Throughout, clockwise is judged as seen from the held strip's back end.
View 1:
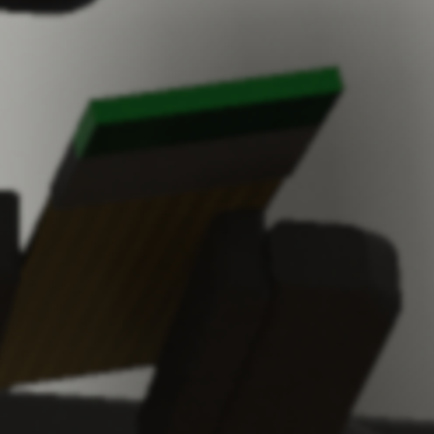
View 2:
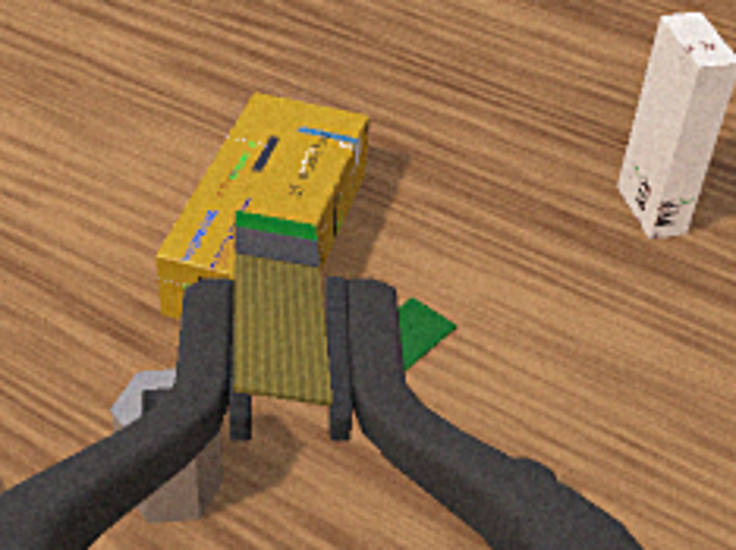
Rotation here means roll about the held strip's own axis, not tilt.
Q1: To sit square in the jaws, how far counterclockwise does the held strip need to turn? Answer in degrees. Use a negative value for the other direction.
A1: 14
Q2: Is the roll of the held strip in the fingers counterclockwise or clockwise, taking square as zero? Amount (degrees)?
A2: Clockwise, 14°
